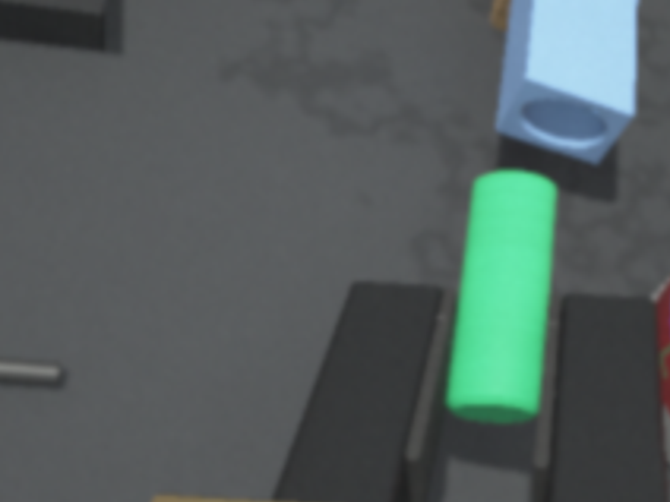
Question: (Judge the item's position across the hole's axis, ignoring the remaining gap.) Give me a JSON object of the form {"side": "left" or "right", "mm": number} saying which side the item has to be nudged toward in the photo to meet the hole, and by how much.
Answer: {"side": "right", "mm": 6.9}

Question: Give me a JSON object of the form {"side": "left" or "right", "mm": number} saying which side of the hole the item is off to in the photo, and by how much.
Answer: {"side": "left", "mm": 6.9}

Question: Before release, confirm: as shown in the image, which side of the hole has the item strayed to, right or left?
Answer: Left

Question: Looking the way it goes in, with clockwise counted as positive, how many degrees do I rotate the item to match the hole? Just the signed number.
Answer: +22.7

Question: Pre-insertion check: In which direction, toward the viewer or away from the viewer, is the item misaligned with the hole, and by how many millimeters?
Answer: Toward the viewer, 4.3 mm

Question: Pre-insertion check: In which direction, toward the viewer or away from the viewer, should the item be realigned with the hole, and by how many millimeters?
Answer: Away from the viewer, 4.3 mm

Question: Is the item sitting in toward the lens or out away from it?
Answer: in
